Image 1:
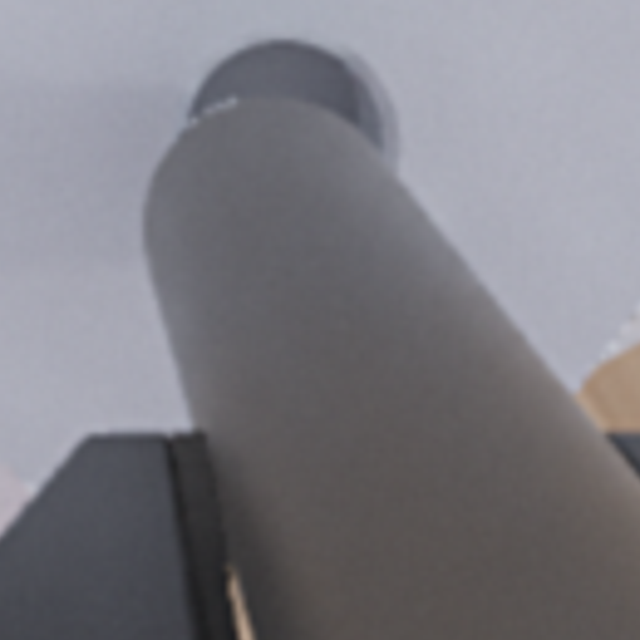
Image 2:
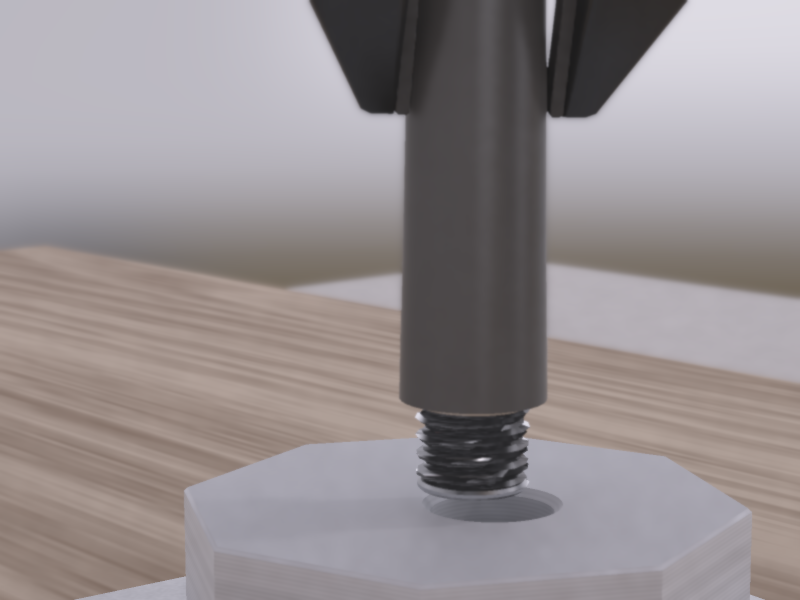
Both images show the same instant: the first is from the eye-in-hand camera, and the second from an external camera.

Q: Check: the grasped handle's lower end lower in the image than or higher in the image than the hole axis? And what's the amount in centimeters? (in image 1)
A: 0.31 cm lower

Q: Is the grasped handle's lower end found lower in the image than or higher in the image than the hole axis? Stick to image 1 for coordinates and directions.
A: Lower
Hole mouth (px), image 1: (286, 143)
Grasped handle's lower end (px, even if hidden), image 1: (251, 188)
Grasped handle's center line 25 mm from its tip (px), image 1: (299, 281)
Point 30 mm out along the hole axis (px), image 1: (351, 241)
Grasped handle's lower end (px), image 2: (472, 486)
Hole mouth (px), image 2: (492, 503)
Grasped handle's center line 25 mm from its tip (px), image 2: (473, 309)
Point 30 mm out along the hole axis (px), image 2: (493, 293)
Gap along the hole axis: 0.33 cm
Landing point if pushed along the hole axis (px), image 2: (472, 510)
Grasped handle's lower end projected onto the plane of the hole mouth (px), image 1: (246, 178)

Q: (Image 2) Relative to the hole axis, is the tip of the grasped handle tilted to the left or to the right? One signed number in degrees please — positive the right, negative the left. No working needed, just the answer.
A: -0.4
